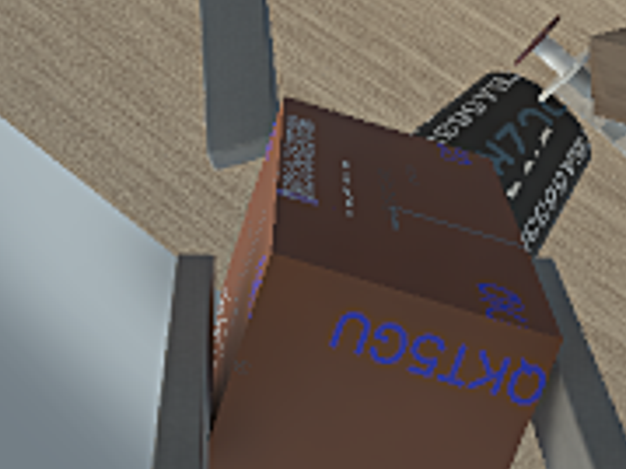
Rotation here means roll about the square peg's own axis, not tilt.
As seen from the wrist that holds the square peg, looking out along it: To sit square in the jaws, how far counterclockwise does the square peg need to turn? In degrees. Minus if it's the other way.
16
